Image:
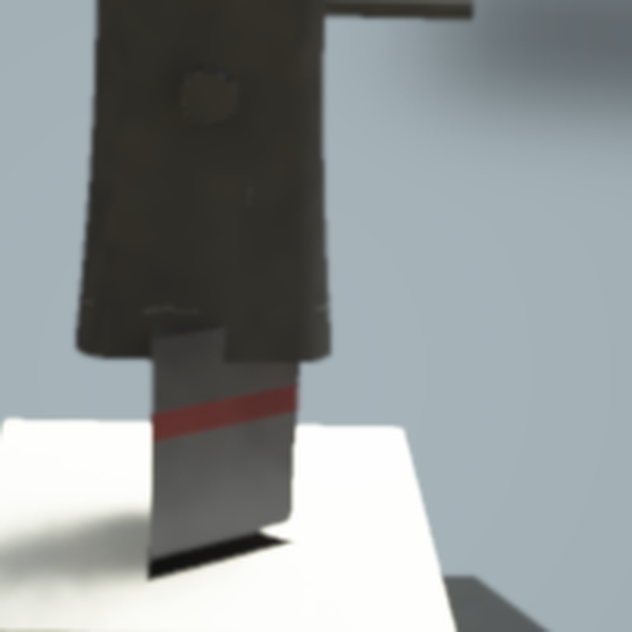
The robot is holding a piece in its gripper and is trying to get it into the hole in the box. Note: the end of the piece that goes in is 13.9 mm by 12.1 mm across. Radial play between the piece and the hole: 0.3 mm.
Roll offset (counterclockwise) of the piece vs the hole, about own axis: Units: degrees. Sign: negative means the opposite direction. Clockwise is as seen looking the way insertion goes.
0
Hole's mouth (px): (200, 540)
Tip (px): (199, 521)
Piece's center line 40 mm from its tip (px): (209, 57)
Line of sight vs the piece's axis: 63 deg
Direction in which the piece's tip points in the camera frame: [-0.03, 0.93, 0.37]
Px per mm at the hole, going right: 11.5
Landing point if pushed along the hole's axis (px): (199, 540)
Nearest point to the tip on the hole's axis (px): (200, 521)
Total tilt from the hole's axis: 0 deg
